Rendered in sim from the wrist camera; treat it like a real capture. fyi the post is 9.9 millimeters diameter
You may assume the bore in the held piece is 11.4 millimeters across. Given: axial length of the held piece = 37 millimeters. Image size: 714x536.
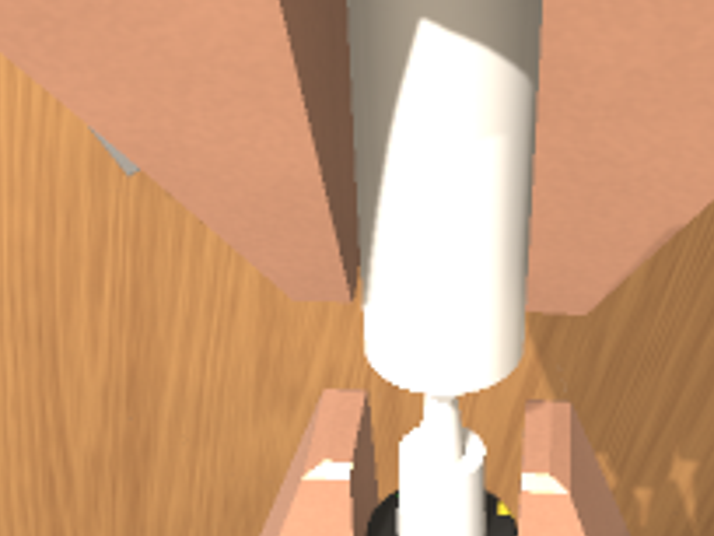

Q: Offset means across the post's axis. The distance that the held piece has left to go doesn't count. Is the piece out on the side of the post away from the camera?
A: No
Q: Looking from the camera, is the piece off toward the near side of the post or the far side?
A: Near side
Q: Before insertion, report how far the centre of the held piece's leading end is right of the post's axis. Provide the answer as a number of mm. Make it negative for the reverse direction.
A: +0.3
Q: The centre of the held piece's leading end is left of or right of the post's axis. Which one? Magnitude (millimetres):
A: Right, 0.3 mm
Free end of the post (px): (441, 392)
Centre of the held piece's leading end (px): (444, 346)
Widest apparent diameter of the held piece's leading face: 157 px
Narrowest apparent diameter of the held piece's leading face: 96 px
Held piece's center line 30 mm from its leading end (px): (445, 34)
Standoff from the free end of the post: 10.7 mm
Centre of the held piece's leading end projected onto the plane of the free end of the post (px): (444, 434)
